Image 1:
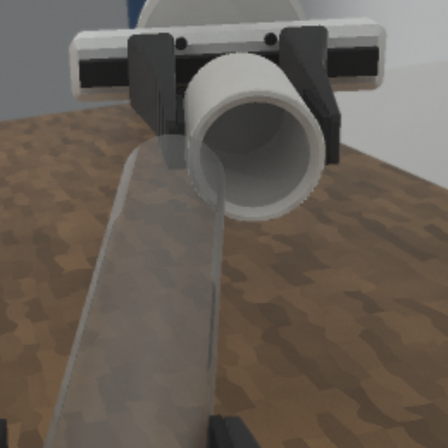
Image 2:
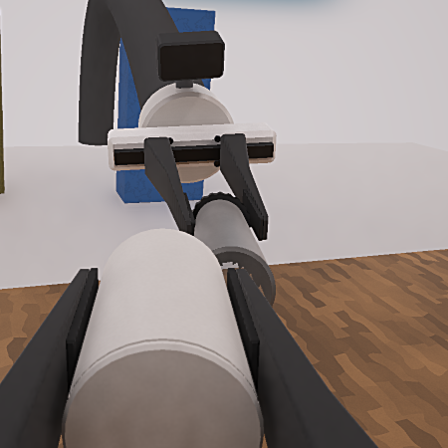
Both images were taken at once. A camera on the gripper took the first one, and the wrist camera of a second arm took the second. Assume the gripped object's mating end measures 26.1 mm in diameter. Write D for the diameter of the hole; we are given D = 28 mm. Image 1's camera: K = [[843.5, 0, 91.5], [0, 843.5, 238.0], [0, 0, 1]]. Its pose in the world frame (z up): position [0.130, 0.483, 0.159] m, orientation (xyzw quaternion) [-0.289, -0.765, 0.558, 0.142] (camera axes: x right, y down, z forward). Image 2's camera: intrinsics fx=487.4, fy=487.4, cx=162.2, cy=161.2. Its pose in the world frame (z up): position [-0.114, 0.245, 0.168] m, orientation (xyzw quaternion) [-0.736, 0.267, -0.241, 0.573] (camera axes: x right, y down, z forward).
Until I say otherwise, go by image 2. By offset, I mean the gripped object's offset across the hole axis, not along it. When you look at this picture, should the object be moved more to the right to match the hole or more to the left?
left
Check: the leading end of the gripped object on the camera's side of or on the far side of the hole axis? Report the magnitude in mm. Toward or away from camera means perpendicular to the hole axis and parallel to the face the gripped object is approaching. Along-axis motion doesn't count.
far side, 6.8 mm
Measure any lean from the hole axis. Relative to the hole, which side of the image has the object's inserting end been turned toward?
Left
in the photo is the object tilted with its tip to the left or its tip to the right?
left
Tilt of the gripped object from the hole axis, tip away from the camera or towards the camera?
towards
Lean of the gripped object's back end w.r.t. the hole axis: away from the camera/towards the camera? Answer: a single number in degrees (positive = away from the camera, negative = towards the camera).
9.8
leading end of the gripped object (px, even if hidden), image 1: (173, 180)
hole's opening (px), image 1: (255, 158)
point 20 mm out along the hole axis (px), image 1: (263, 181)
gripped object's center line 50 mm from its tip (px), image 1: (155, 290)
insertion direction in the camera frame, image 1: [0.08, -0.36, 0.93]
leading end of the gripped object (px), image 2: (232, 290)
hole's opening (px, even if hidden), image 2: (162, 286)
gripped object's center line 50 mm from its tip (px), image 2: (225, 251)
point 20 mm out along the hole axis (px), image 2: (162, 258)
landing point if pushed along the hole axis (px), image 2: (234, 297)
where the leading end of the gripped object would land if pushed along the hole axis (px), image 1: (173, 174)
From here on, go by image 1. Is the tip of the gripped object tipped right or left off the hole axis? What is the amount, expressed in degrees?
right, 6.3°
